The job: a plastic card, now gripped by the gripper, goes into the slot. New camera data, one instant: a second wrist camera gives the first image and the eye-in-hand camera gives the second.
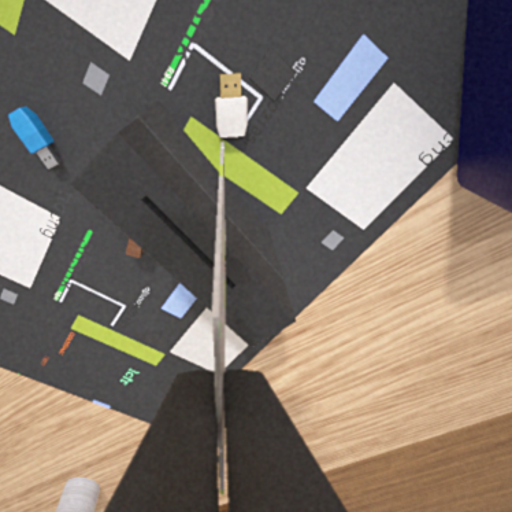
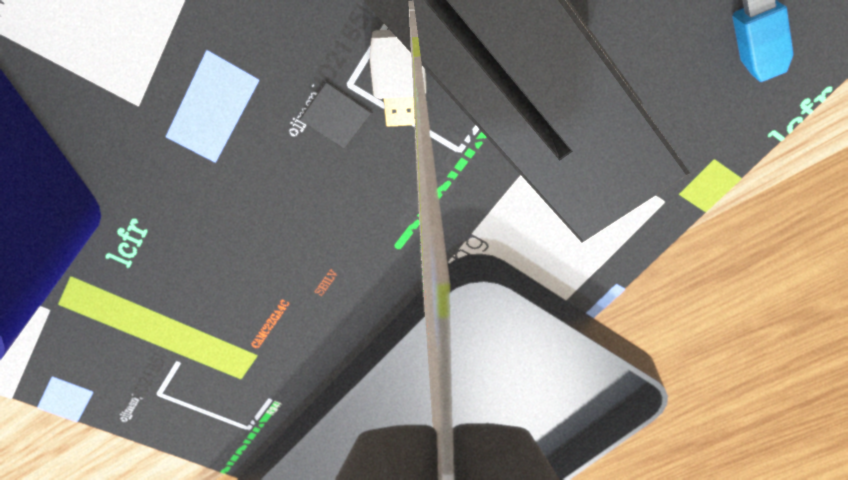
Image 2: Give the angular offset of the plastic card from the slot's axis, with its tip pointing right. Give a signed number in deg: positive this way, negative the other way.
-2
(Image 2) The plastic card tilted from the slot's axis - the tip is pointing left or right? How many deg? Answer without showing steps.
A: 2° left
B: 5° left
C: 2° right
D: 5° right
A
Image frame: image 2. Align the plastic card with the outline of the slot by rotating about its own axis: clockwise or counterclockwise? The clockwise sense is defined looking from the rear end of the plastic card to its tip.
Counterclockwise
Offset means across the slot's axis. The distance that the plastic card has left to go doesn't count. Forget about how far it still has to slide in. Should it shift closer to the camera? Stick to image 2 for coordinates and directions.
Yes
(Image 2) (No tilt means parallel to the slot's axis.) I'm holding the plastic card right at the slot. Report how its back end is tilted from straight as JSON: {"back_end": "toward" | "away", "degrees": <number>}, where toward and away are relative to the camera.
{"back_end": "toward", "degrees": 2}
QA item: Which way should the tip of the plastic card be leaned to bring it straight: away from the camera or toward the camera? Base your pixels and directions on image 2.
The tip should be leaned 2° toward the camera.
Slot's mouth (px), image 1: (192, 246)
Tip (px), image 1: (223, 215)
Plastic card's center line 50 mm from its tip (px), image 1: (222, 298)
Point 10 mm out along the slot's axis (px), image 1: (191, 258)
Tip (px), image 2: (417, 141)
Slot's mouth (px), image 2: (483, 56)
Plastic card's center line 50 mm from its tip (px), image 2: (429, 290)
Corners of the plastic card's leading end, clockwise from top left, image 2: (408, 8), (413, 8), (424, 248), (420, 249)
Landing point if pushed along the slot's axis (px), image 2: (417, 132)
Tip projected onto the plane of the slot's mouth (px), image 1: (223, 211)
